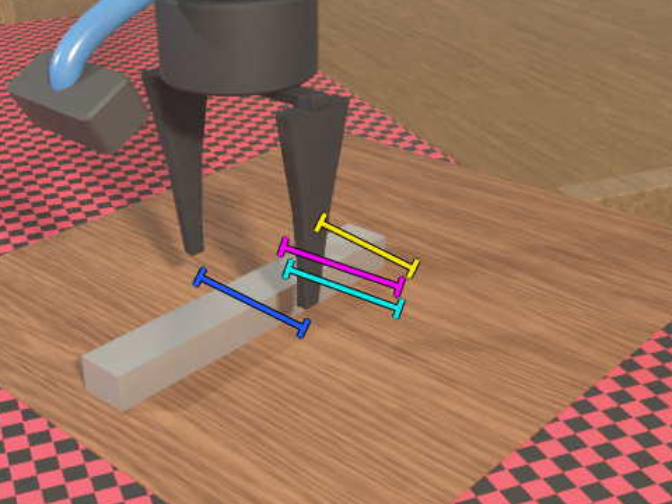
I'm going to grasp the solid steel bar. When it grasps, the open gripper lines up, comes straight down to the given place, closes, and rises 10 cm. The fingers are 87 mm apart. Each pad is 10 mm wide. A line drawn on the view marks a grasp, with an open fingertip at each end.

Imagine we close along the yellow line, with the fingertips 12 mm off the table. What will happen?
It swings in the fingers, since they grip too far from its center of mass.
